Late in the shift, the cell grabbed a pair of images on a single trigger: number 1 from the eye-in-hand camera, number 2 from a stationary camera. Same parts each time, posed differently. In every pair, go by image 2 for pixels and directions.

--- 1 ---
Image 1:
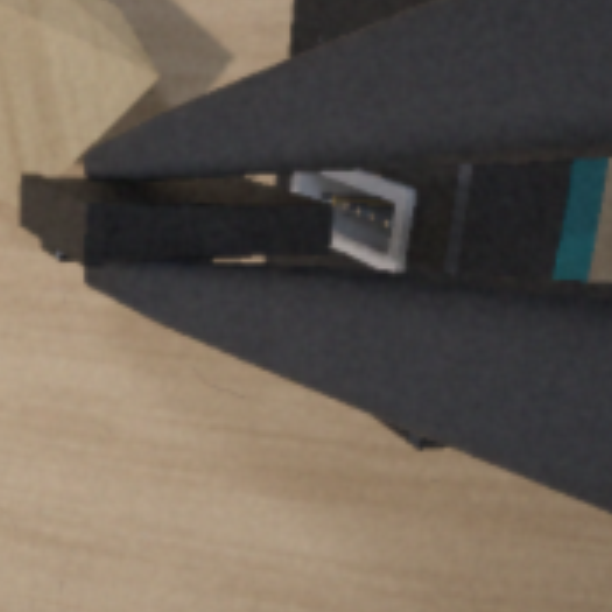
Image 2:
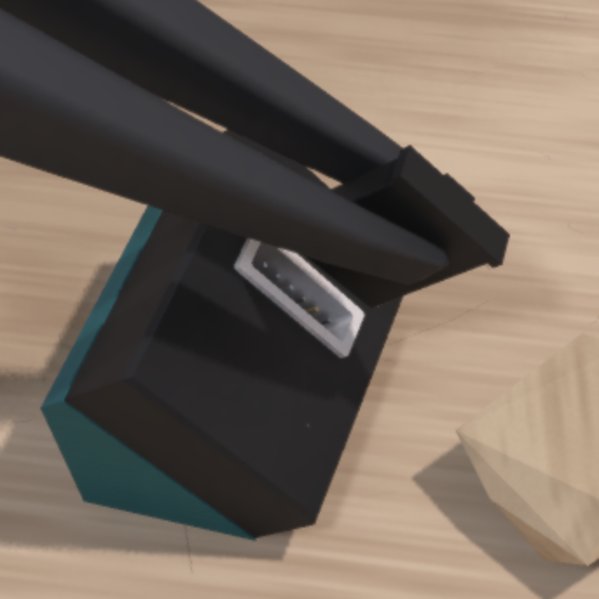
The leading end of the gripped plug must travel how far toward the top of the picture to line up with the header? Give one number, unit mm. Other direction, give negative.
-3.2
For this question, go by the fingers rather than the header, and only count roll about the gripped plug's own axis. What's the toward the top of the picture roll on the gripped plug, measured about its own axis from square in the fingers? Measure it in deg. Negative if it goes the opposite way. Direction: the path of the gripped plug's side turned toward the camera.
+9
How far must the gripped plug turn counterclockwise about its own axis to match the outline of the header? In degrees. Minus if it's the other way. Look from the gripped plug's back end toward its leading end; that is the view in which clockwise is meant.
-3
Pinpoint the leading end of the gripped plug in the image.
(329, 259)
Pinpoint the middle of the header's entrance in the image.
(303, 290)
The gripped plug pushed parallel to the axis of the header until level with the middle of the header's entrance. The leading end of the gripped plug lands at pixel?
(287, 275)
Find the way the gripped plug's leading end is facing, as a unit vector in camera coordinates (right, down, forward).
[-0.76, 0.25, 0.60]

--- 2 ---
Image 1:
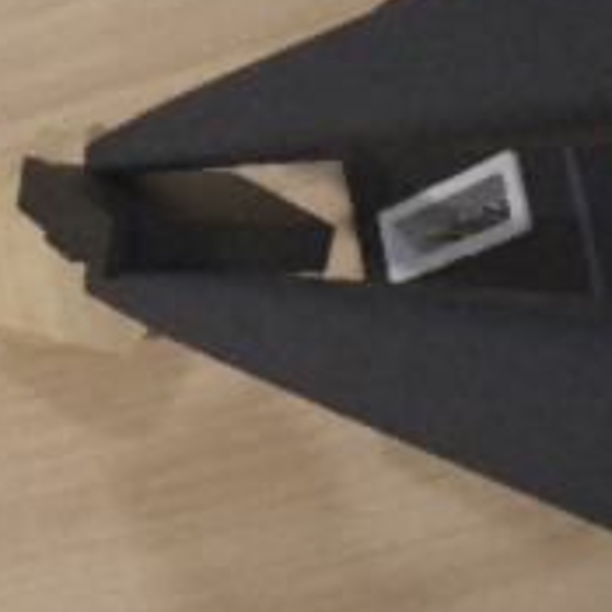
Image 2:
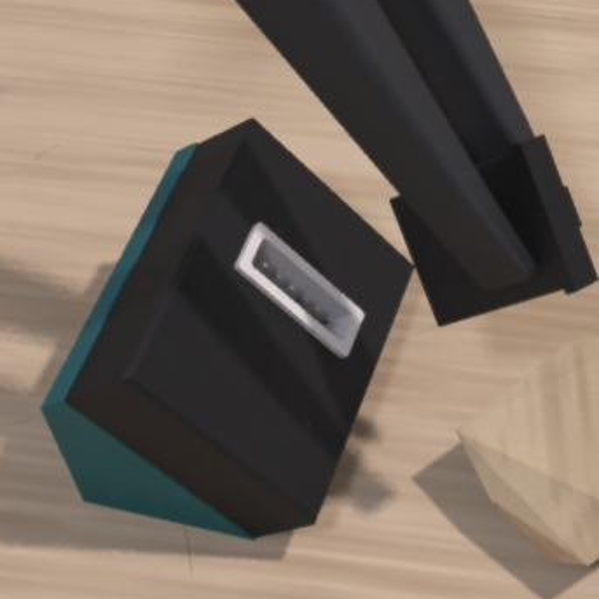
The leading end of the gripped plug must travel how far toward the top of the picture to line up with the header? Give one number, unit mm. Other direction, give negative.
+1.9
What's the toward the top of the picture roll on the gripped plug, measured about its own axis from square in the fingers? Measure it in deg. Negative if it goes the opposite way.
+18
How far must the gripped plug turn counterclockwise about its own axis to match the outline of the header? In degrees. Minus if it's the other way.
+35
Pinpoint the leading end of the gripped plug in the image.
(423, 259)
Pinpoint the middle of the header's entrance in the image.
(303, 290)
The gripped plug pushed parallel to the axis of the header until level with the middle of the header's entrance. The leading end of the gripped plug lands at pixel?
(311, 300)
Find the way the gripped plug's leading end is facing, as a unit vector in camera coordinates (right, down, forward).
[-0.75, 0.20, 0.63]

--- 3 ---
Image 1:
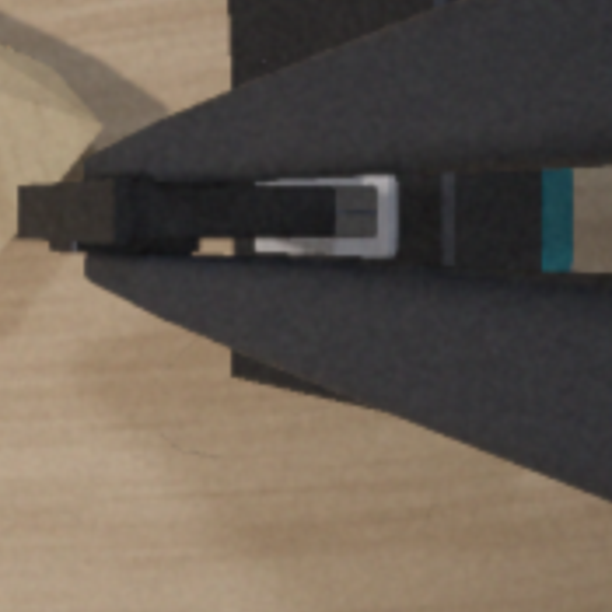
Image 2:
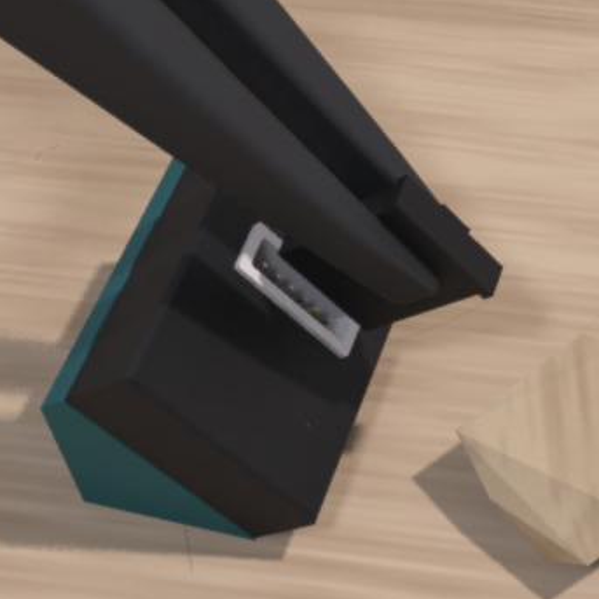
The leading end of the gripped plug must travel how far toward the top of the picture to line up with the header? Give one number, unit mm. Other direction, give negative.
0.0
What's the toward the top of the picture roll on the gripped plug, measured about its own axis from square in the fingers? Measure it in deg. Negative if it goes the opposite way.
0
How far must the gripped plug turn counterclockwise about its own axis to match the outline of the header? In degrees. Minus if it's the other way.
0
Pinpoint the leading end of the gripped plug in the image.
(327, 281)
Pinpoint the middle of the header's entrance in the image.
(303, 290)
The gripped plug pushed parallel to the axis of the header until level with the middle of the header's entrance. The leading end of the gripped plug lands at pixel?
(303, 290)
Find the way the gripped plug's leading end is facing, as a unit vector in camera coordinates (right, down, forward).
[-0.75, 0.21, 0.62]

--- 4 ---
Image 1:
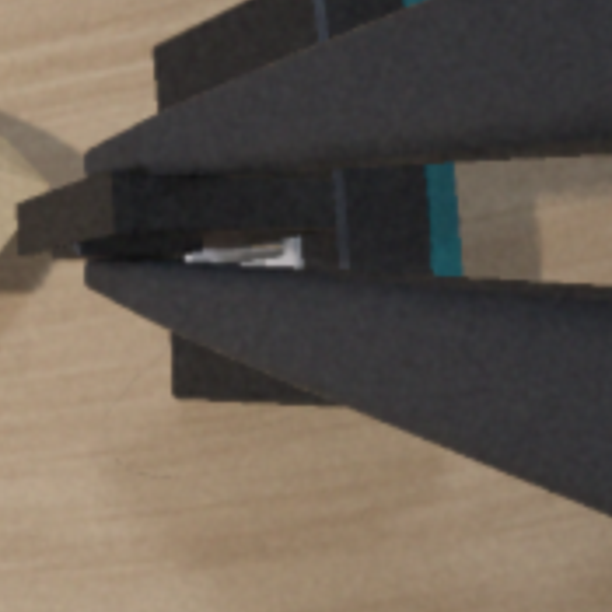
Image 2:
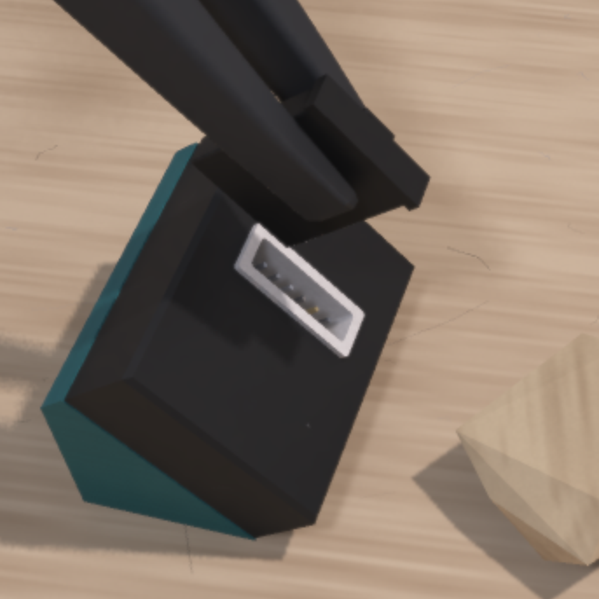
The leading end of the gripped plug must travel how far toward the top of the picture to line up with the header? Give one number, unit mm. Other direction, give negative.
-17.4
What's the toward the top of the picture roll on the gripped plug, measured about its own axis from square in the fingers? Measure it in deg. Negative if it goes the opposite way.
-7
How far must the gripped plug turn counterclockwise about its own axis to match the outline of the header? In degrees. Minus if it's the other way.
-1
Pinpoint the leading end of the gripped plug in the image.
(245, 194)
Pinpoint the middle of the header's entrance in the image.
(303, 290)
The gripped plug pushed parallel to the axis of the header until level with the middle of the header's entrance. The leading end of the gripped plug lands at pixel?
(206, 211)
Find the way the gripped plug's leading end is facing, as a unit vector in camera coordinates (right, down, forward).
[-0.77, 0.20, 0.60]

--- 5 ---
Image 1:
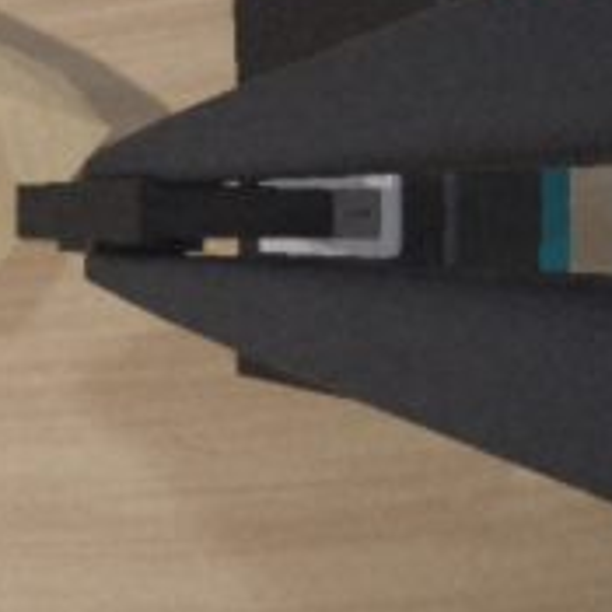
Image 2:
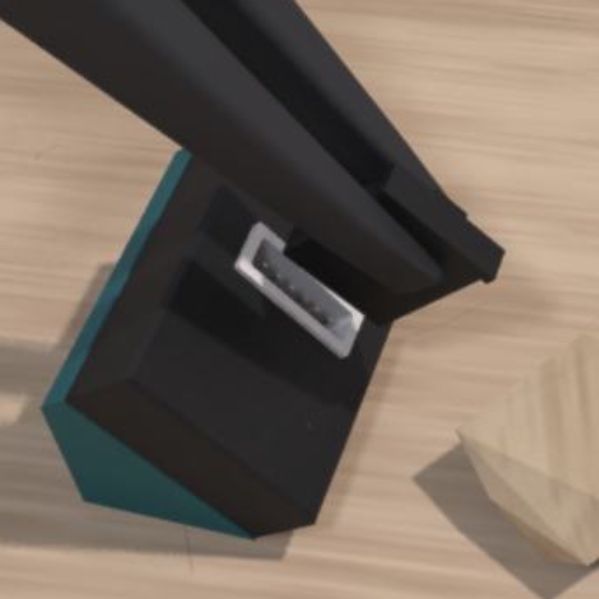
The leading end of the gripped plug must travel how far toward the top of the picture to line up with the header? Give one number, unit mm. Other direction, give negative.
+0.1
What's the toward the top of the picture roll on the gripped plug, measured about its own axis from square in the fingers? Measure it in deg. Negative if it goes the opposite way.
0
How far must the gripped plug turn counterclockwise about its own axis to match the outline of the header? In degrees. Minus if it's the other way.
0
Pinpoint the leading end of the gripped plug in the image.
(336, 279)
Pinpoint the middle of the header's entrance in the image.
(303, 290)
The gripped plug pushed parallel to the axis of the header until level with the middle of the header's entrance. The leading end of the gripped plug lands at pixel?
(304, 291)
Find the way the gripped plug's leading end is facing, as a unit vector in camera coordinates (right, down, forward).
[-0.68, 0.27, 0.68]

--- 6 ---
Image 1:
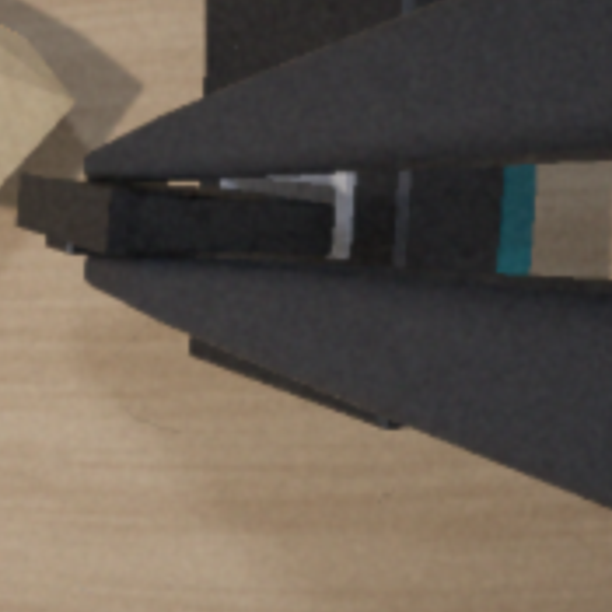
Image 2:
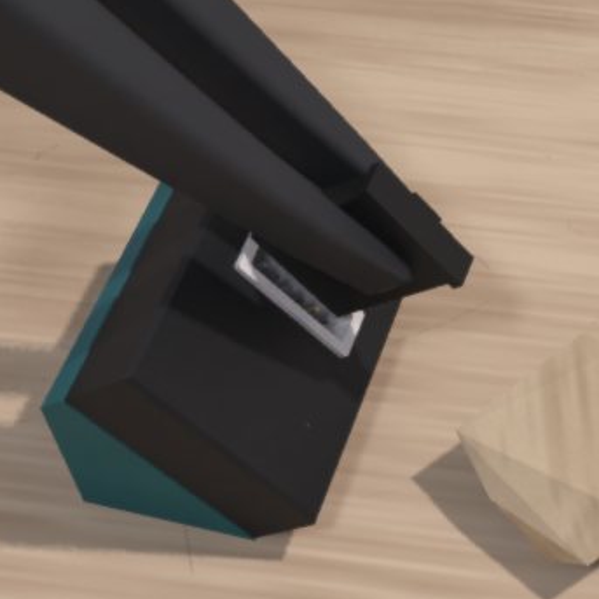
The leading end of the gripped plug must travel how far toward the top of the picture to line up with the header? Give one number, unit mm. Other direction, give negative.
-3.8
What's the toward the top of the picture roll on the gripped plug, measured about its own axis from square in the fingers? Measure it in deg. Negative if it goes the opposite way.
+6
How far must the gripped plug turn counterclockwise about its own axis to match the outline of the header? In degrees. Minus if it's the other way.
+1
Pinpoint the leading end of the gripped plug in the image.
(300, 266)
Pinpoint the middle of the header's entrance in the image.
(303, 290)
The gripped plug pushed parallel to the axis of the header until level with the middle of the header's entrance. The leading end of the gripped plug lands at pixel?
(290, 270)
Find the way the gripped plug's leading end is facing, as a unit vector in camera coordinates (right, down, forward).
[-0.76, 0.19, 0.62]
